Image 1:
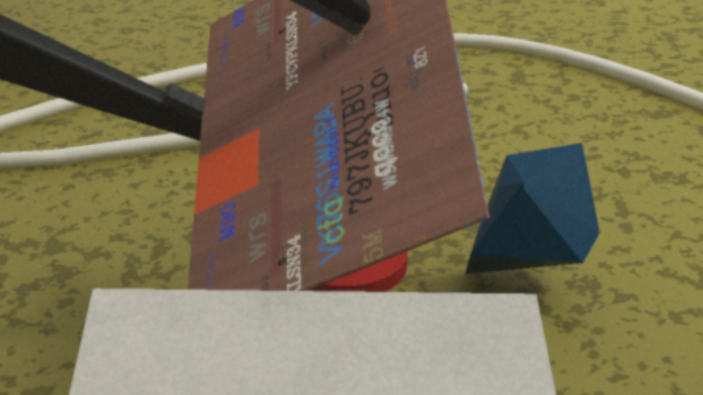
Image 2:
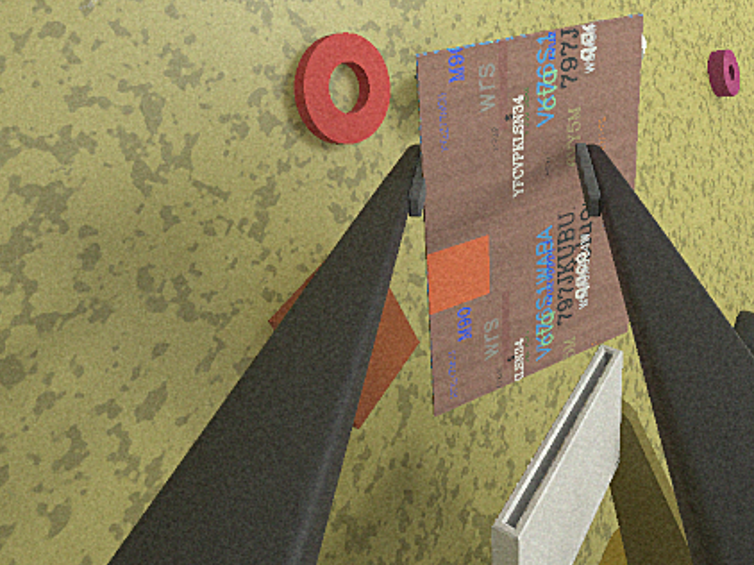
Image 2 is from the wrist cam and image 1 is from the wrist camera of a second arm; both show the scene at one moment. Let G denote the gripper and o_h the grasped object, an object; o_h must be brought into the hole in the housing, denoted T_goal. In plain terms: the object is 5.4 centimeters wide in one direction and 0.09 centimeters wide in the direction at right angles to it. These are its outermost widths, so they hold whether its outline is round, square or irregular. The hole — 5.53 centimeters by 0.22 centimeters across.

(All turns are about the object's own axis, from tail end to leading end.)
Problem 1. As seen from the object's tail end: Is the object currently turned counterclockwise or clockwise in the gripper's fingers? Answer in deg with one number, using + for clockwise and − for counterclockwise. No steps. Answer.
-28
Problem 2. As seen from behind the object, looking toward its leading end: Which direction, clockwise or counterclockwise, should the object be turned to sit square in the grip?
clockwise
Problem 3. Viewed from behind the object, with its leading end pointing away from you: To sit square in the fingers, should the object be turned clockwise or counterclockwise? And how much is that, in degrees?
28° clockwise
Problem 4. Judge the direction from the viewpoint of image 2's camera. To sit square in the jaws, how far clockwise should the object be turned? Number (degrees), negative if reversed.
28
